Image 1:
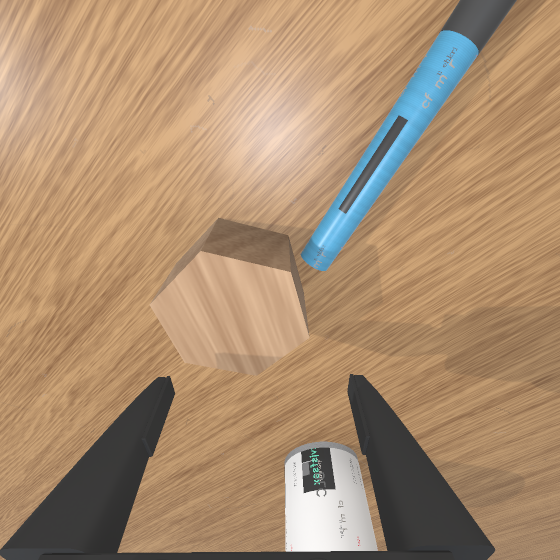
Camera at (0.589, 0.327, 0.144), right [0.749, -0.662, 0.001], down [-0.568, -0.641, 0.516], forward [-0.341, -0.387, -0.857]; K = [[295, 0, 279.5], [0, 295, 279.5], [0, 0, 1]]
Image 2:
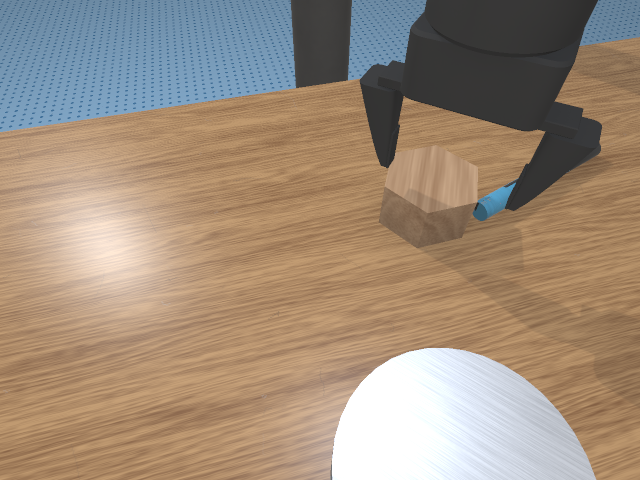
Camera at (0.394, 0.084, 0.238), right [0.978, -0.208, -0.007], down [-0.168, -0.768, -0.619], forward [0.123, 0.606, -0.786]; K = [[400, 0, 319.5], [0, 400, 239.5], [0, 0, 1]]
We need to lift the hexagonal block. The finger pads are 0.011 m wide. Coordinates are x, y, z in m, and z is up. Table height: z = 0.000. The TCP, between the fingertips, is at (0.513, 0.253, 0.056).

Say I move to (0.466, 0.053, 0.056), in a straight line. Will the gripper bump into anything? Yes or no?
Yes

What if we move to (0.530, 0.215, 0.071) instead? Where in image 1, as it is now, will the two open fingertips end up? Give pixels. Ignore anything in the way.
(260, 440) and (441, 438)

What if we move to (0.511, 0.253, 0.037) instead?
(183, 353) and (338, 351)

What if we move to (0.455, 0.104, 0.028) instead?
(290, 483) and (388, 483)

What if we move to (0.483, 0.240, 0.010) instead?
(184, 355) and (307, 354)
